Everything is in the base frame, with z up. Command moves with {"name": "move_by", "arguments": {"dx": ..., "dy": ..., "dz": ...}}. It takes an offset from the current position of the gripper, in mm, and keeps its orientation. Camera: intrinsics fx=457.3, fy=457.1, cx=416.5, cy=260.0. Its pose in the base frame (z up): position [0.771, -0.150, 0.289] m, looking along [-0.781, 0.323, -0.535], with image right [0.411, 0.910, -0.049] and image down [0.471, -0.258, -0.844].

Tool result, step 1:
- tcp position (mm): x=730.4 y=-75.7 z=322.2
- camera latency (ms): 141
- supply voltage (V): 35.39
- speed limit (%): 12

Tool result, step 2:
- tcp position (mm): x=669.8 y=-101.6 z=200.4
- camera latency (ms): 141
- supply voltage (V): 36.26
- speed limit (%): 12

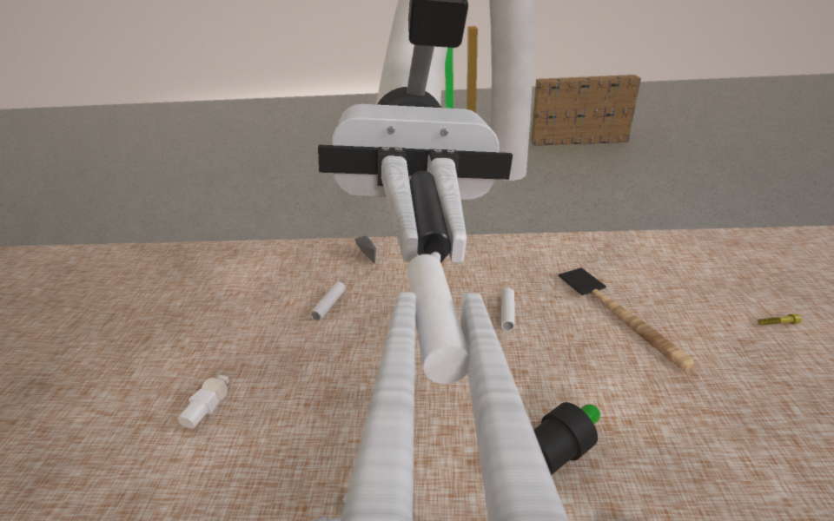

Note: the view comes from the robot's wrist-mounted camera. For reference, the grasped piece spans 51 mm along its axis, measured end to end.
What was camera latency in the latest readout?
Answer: 141 ms
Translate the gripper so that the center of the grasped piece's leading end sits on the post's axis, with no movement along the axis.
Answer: {"name": "move_by", "arguments": {"dx": 2.1, "dy": 4.6, "dz": -3.7}}
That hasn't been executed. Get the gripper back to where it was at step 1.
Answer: {"name": "move_by", "arguments": {"dx": 60.6, "dy": 25.9, "dz": 121.8}}
